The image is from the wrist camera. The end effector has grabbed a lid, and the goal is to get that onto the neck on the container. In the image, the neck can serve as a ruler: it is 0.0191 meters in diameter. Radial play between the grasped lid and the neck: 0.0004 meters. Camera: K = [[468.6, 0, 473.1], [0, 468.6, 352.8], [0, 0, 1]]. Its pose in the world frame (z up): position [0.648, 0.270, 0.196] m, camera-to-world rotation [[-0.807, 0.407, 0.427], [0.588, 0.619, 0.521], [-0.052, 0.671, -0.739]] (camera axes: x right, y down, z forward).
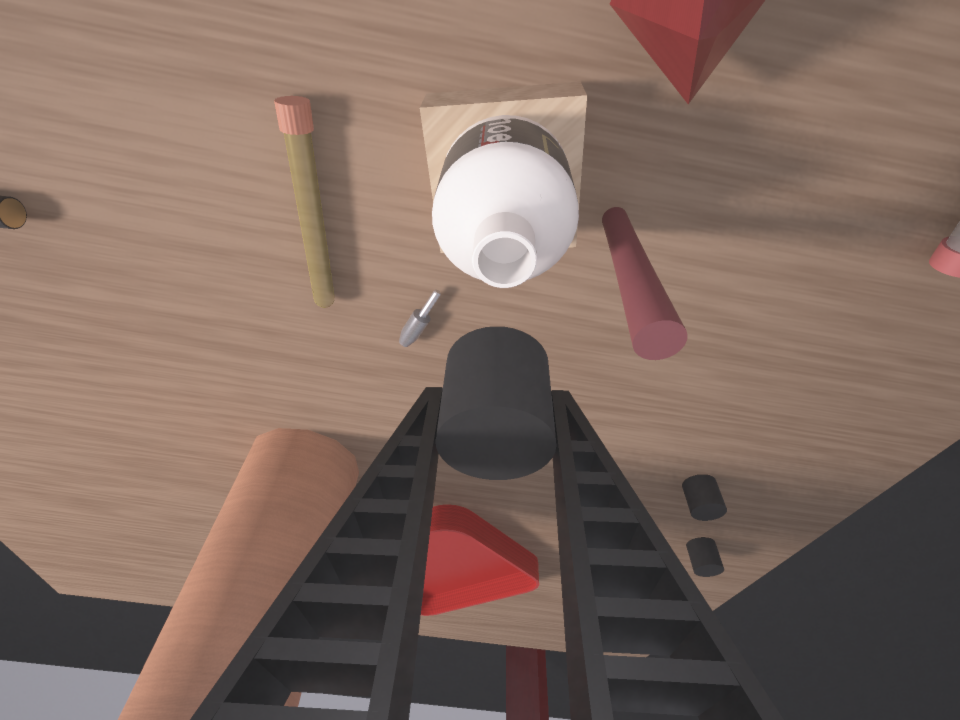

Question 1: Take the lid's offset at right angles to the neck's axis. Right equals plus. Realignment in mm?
1.5 mm
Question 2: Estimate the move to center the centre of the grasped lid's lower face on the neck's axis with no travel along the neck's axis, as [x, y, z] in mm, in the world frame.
[-2.2, -0.6, 0.0]
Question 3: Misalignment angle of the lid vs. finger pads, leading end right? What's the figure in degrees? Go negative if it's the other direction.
0.0
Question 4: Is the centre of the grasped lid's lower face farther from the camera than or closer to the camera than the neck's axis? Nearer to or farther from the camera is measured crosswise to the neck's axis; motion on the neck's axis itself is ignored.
farther
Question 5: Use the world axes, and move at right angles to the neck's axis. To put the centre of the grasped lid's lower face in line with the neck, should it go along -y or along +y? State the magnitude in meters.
0.0006 m -y
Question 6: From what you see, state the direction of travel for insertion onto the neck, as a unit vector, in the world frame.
[0.00, 0.00, -1.00]
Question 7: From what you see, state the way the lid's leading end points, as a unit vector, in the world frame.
[0.00, 0.00, -1.00]
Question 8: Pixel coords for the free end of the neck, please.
(504, 261)
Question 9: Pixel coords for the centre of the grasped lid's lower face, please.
(497, 365)
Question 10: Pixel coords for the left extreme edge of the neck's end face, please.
(472, 261)
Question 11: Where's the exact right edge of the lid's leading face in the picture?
(548, 365)
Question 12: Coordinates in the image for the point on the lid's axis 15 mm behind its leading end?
(496, 415)
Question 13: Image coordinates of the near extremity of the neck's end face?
(504, 232)
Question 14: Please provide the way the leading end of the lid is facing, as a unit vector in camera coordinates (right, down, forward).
[0.05, -0.67, 0.74]
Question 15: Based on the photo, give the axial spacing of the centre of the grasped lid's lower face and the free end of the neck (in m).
0.0422
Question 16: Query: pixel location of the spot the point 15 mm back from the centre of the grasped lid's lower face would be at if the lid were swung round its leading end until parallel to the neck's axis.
(496, 415)
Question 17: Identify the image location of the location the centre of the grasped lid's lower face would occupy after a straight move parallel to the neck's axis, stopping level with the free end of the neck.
(499, 266)
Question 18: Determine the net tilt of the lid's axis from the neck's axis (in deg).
0.0
